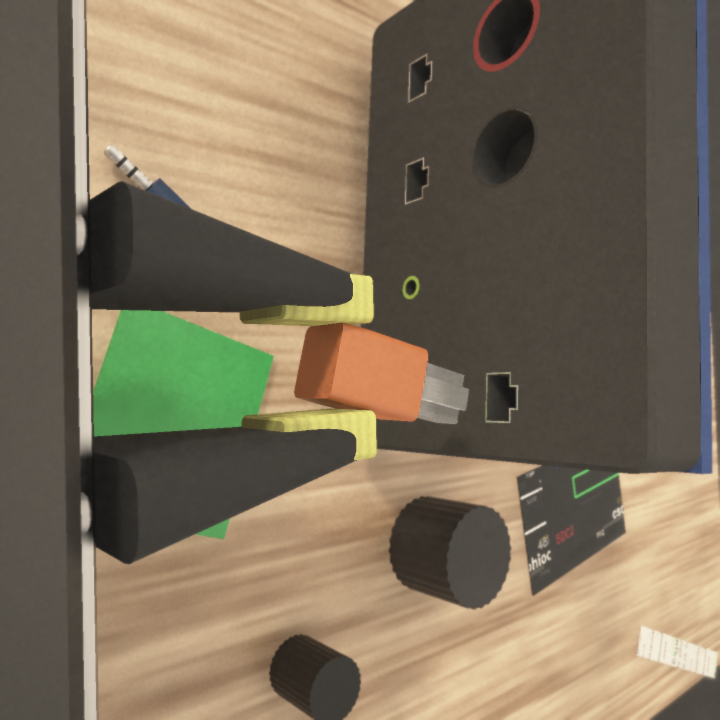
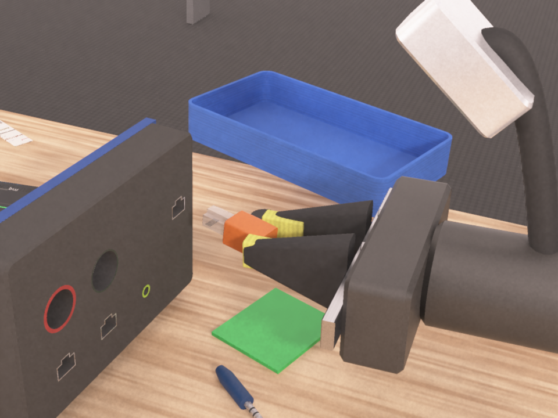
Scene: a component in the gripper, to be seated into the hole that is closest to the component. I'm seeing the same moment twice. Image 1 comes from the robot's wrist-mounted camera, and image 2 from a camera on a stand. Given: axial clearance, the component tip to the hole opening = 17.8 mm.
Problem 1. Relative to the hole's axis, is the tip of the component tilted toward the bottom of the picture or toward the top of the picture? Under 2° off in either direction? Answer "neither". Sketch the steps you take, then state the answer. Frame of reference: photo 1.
Tip at (451, 399)
30 mm back along its center line: (349, 369)
If it were straight, that would be at (352, 392)
The difference has a component of 22.4 px toward the top of the picture
At about 4.85 px/mm, that's 22.4 / 4.85 = 4.6 mm
Its rear end leans asin(4.6 / 30) = 9° that way, so its tip points toward the bottom of the picture
=> Down

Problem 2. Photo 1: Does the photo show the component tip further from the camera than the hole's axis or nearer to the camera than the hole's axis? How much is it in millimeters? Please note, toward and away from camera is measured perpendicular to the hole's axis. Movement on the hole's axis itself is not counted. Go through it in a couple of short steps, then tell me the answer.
Photo 1: tip at (451, 399), hole at (498, 397)
Photo 2: tip at (209, 215), hole at (178, 208)
Let g be the gap along the axis, d the offset away from photo 1's camera, and s the offset downward in photo 1
s ≈ 1.3 mm
In photo 1 it looks 10.7 mm out along the axis: 0.61 g + 0.79 d - 0.01 s = 10.7
In photo 2 it looks 16.4 mm out along the axis: 0.89 g + 0.23 d + 0.38 s = 16.4
Solving: g = 17.9 mm, d = -0.3 mm
=> 0.3 mm nearer

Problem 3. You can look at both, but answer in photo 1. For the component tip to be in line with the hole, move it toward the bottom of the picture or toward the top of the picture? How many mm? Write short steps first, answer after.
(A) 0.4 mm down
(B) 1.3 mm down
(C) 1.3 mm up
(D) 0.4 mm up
Tip at (451, 399), hole at (498, 397)
Gap along the axis ≈ 17.8 mm
Pushed straight in, it lands at (498, 402)
Its miss has a component of 5.3 px toward the bottom of the picture
Scale that way ≈ 3.94 px/mm
Offset = 5.3 / 3.94 = 1.3 mm
=> C

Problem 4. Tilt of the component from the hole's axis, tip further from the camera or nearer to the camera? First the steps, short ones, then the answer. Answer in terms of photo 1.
Tip at (451, 399)
30 mm back along its center line: (349, 369)
If it were straight, that would be at (352, 392)
The difference has a component of 6.9 px further from the camera
At about 3.03 px/mm, that's 6.9 / 3.03 = 2.3 mm
Its rear end leans asin(2.3 / 30) = 4° that way, so its tip points nearer to the camera
=> Nearer
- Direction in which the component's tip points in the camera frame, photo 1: [0.79, 0.24, 0.56]
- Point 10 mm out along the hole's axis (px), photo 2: (194, 213)
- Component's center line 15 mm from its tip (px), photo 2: (232, 226)
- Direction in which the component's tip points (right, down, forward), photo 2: [-0.82, -0.38, 0.43]
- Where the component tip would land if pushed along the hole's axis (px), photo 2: (179, 206)

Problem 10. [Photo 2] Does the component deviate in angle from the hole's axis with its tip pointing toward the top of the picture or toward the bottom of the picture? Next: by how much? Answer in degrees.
8° up
